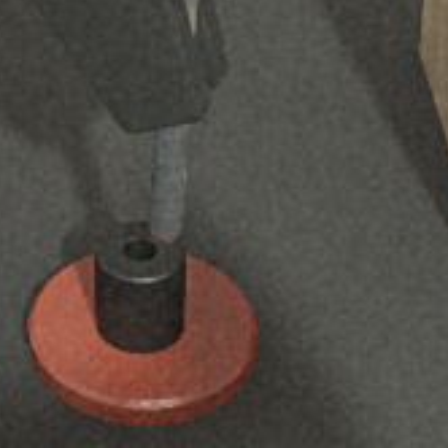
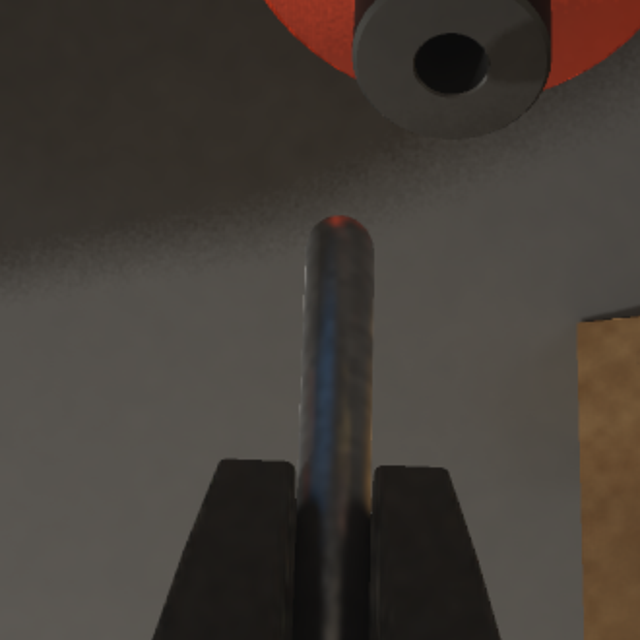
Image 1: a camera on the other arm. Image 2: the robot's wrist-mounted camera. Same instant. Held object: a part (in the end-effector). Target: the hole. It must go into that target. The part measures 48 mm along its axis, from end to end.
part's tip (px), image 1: (164,237)
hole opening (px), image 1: (140,249)
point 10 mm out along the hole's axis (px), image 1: (140,204)
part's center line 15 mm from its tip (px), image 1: (169,165)
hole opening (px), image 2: (451,66)
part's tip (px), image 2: (340,223)
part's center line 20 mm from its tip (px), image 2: (335,436)
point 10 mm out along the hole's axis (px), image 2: (449,163)
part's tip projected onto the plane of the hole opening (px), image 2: (347,122)
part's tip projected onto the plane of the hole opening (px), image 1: (164,288)
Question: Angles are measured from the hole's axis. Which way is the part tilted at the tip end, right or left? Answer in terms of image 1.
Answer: Left
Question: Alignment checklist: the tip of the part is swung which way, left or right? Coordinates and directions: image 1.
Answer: left
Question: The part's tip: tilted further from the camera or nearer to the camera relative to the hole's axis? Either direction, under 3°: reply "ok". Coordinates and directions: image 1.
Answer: ok
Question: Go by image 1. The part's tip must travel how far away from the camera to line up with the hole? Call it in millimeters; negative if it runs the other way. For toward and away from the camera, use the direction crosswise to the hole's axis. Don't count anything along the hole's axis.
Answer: 10.1
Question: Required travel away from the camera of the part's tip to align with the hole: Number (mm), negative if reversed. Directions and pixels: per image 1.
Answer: 10.1
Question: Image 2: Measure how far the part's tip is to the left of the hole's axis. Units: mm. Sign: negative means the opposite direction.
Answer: 8.7
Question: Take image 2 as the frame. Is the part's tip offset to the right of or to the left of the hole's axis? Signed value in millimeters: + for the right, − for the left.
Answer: -8.7
